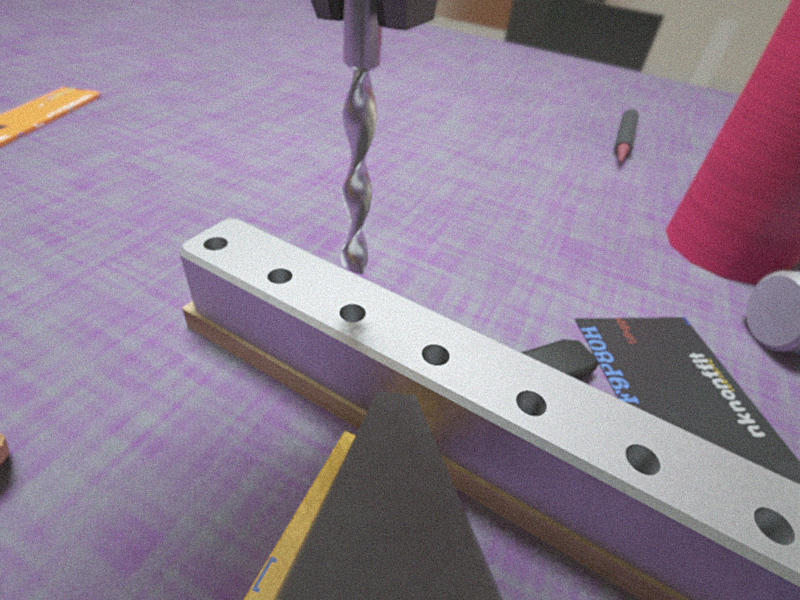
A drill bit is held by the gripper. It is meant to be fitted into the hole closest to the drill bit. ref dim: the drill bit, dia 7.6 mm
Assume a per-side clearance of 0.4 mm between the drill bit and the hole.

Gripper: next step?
It's lined up and straight, so guide it straight in.
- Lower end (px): (353, 267)
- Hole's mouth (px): (352, 312)
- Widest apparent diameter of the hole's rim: 27 px
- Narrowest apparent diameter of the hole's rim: 19 px
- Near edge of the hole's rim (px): (352, 322)
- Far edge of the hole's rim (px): (353, 303)
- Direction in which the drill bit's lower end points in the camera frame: [-0.10, 0.74, 0.67]
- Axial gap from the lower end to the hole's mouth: 17.6 mm
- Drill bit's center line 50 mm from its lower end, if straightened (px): (360, 78)
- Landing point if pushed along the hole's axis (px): (352, 313)
